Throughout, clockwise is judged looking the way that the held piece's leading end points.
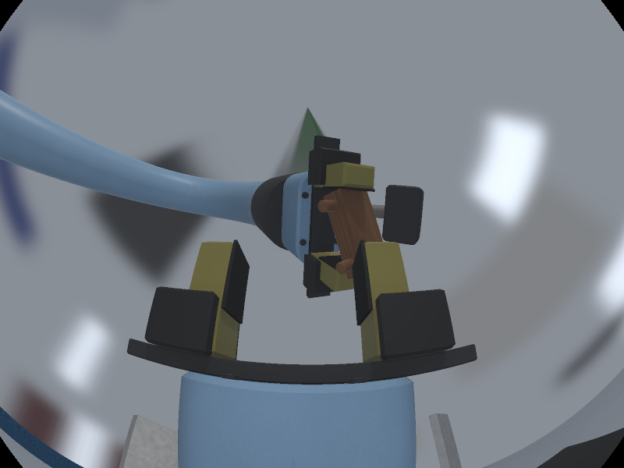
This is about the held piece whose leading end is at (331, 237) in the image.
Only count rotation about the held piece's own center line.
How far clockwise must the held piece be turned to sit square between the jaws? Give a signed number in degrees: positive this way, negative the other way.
-25
